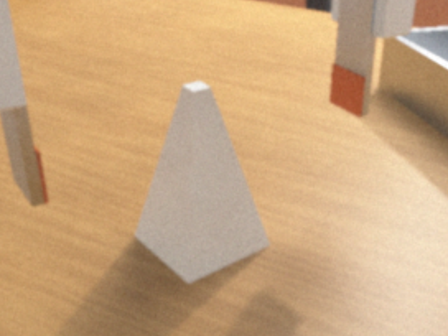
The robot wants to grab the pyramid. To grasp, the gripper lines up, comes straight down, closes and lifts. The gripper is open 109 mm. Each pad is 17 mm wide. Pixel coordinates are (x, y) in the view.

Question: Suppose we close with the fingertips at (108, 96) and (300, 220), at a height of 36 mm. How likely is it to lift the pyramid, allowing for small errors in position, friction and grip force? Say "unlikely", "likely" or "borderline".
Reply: likely
